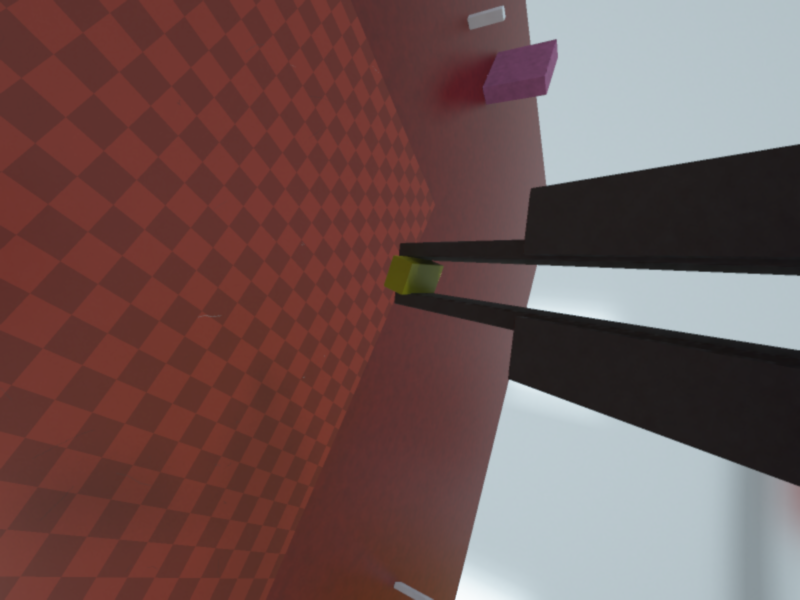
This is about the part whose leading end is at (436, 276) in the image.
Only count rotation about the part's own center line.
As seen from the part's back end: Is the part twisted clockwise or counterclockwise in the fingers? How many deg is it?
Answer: 16 degrees clockwise
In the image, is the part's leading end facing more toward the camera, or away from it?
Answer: Away
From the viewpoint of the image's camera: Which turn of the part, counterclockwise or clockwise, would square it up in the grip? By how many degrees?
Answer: 16 degrees counterclockwise
